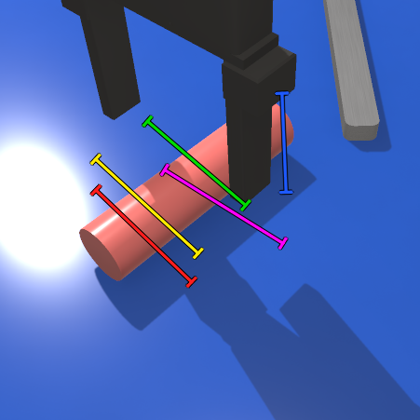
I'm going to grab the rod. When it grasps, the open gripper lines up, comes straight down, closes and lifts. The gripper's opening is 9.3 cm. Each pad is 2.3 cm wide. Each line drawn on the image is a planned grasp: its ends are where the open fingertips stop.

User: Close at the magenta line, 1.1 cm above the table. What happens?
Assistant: It's held firmly, and lifts cleanly.
